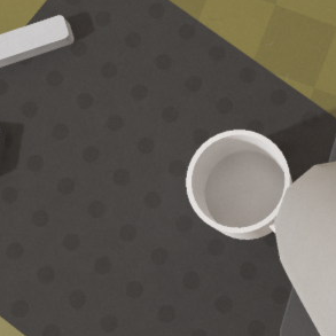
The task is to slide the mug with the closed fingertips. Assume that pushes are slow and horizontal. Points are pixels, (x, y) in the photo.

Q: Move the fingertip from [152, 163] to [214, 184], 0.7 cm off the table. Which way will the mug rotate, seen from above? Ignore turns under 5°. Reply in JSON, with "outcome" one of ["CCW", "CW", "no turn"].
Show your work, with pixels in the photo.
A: In the photo, it goes mostly right.
The center of mass is at [249, 193]. Projected to the push's height, it's at [251, 197].
The push's line passes through the center of mass.
Pushing right, through the center of mass, slides it with almost no turn.
Answer: {"outcome": "no turn"}
